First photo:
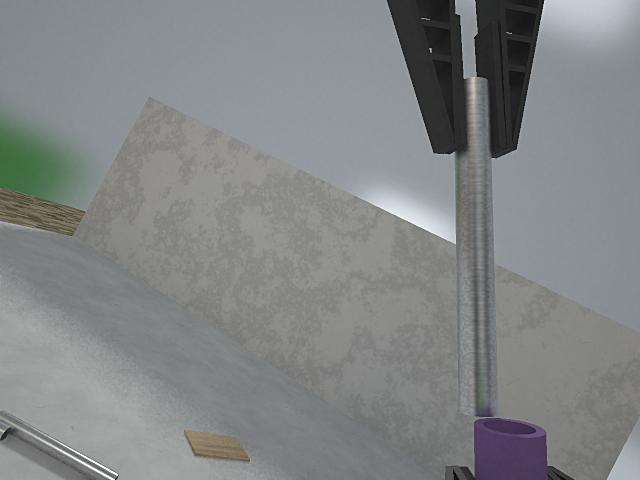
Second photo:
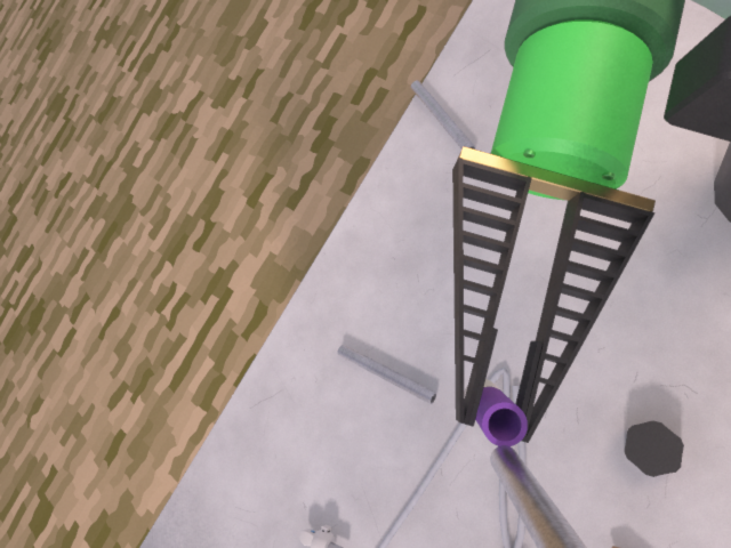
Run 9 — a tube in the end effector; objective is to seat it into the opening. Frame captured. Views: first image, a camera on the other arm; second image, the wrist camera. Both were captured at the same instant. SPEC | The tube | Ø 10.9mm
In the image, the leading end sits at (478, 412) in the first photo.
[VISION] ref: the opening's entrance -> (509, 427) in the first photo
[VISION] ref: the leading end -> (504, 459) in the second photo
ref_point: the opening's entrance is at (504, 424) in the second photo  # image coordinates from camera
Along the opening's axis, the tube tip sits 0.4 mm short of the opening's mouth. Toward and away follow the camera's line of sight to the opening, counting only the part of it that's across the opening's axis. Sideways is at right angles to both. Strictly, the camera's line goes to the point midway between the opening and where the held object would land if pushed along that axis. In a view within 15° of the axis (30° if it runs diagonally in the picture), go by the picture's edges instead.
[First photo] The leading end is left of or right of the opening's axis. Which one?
left
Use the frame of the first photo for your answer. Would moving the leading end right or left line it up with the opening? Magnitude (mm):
right, 7.8 mm
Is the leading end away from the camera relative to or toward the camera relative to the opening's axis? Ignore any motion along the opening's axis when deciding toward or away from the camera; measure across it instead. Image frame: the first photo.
away
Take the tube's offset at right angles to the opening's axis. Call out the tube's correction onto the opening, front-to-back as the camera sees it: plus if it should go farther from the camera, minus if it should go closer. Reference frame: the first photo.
-10.7 mm
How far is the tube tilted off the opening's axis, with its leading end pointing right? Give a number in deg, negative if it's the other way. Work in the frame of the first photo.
0
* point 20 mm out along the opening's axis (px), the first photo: (507, 348)
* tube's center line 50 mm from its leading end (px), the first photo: (474, 240)
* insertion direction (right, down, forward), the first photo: [-0.03, 0.99, -0.13]
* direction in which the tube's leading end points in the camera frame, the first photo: [-0.02, 0.99, -0.13]
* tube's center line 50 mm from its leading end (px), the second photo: (543, 520)
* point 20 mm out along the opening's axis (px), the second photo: (517, 440)
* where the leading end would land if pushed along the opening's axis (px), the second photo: (504, 459)
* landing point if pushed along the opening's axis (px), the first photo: (478, 413)
